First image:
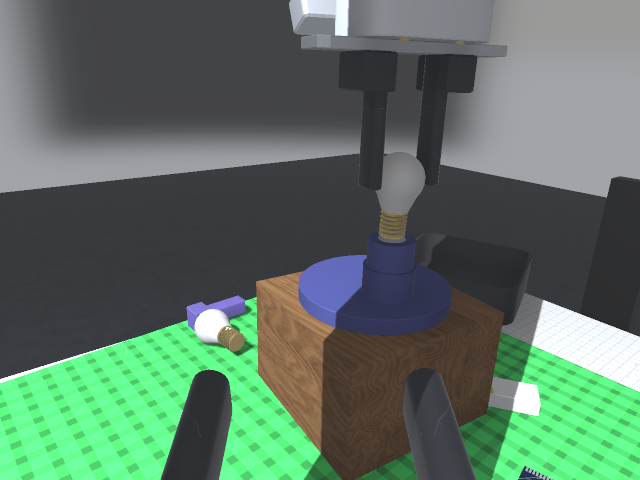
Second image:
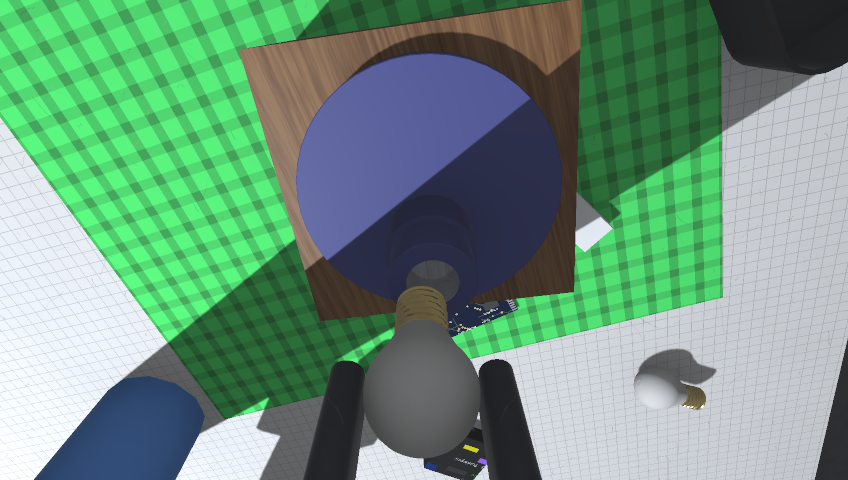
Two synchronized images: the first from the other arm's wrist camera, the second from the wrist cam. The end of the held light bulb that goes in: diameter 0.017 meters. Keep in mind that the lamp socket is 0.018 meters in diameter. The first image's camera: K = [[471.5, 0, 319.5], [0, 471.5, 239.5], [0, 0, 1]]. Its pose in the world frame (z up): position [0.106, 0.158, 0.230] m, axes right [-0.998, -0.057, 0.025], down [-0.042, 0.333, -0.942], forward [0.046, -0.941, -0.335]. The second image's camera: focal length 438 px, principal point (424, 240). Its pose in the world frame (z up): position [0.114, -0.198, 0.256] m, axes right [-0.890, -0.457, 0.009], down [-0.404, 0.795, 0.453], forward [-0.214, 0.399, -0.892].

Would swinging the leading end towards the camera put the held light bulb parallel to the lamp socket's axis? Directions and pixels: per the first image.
yes

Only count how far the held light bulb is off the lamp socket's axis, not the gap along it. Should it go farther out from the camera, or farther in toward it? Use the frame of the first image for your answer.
Farther out from the camera, 7 mm.

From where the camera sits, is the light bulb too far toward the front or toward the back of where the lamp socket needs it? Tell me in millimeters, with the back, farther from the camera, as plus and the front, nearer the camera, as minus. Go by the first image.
-7 mm

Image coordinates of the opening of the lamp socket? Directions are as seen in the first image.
(391, 238)

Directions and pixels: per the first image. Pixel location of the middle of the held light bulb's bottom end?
(391, 234)

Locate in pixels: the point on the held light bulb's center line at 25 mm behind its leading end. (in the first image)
(396, 196)

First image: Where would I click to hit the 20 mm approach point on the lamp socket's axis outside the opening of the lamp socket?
(394, 208)

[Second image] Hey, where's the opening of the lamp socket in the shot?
(432, 283)

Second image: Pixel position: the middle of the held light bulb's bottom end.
(421, 304)

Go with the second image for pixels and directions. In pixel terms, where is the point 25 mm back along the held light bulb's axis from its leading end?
(421, 360)

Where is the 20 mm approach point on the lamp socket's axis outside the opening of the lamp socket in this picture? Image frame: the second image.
(434, 319)

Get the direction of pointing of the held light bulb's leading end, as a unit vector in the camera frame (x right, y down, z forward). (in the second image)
[-0.01, -0.52, 0.85]

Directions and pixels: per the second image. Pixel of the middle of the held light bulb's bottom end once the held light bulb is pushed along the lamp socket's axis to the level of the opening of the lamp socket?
(421, 296)

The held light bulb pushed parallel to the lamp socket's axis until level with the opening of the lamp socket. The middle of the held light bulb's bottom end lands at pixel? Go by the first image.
(391, 241)

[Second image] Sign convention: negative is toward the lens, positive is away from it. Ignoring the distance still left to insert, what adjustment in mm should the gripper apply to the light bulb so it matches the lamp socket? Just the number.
-5
